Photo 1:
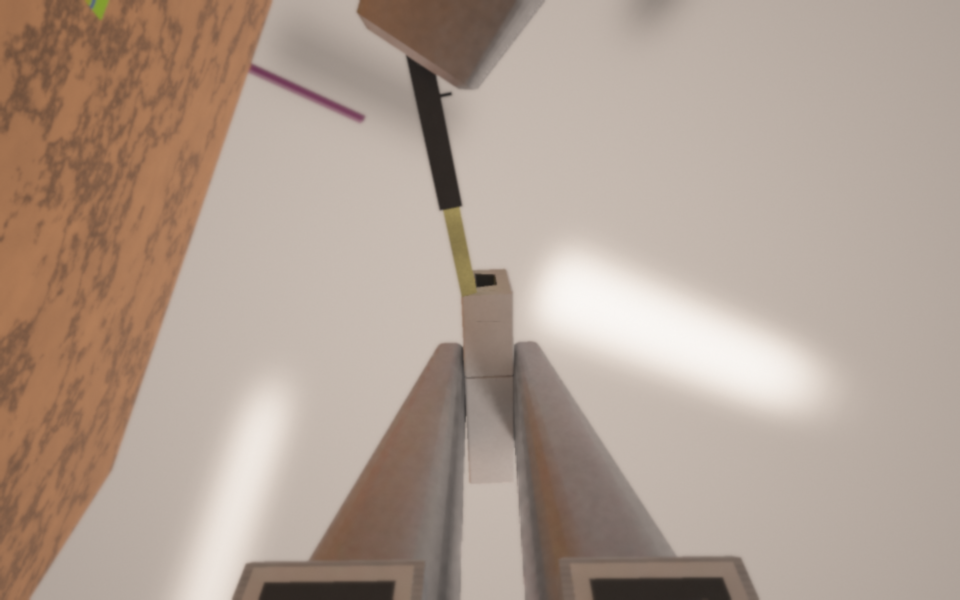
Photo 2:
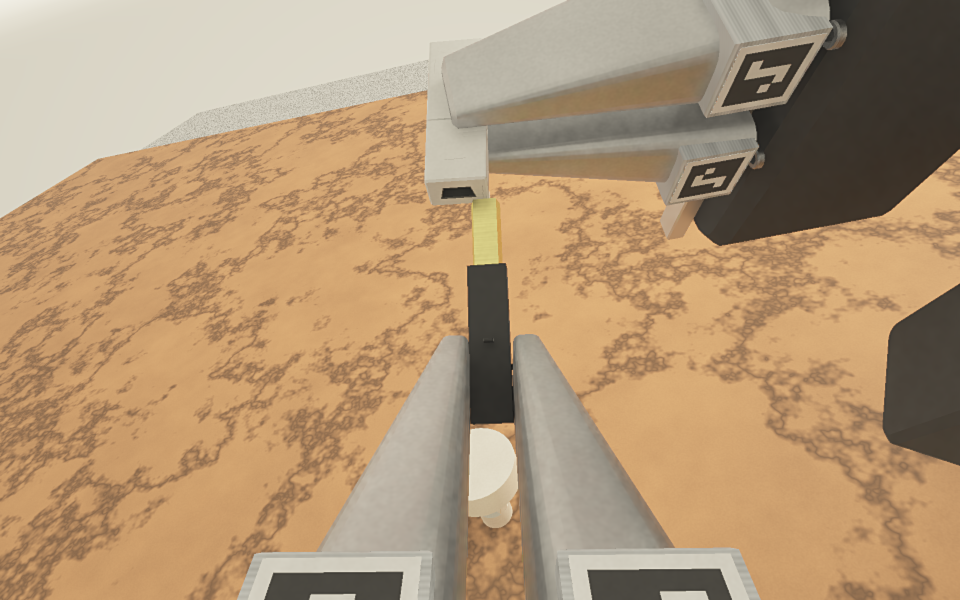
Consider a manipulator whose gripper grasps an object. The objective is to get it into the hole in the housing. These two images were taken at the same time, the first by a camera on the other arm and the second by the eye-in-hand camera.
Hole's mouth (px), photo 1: (485, 279)
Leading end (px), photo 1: (468, 289)
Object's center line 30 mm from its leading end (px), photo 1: (427, 93)
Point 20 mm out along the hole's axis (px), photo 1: (482, 159)
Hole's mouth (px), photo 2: (457, 192)
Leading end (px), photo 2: (484, 201)
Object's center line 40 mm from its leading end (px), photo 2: (492, 400)
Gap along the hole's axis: 0 mm
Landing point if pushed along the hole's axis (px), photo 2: (484, 199)
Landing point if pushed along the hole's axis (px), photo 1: (468, 291)
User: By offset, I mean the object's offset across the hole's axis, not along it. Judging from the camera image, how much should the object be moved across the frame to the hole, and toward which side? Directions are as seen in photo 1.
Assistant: 3 mm toward the right
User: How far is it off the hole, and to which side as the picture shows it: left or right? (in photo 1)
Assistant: 3 mm to the left
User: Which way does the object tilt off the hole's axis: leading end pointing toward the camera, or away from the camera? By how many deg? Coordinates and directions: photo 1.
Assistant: 0°
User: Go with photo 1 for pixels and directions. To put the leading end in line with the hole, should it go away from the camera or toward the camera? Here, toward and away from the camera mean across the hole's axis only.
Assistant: Away
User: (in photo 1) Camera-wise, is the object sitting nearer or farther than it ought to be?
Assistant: nearer
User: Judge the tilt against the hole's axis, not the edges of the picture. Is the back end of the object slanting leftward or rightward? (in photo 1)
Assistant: It slants leftward.
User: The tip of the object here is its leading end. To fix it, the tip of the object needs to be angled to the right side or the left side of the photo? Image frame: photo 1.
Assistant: It needs to be angled to the left side.
